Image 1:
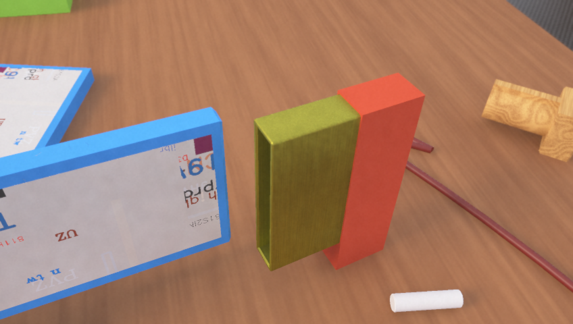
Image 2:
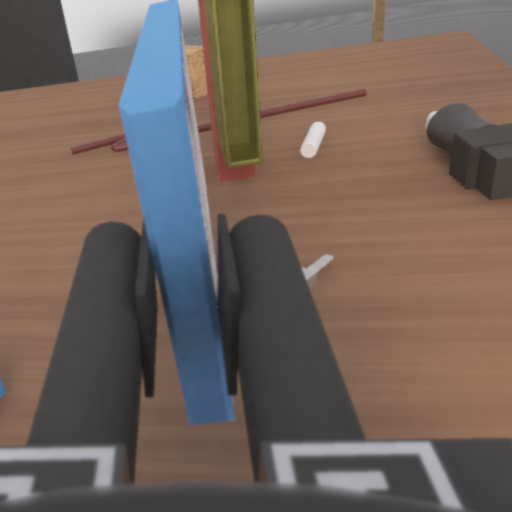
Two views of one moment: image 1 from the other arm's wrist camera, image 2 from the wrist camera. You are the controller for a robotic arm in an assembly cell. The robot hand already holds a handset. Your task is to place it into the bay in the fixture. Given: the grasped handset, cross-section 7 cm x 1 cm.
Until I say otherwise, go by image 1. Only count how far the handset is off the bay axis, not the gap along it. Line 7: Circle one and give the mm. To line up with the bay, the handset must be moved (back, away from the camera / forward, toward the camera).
Forward, toward the camera, 19.1 mm
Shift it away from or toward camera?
Toward
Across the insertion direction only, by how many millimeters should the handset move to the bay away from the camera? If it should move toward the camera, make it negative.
-19.1 mm
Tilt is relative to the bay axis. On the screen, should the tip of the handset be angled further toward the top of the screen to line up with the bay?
Yes
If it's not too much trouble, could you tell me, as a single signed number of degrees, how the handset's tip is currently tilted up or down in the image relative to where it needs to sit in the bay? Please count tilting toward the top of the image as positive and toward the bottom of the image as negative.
-2°
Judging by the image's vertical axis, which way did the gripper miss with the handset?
Up
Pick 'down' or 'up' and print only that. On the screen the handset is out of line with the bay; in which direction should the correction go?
down
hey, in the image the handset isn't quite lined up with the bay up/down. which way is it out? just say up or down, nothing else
up
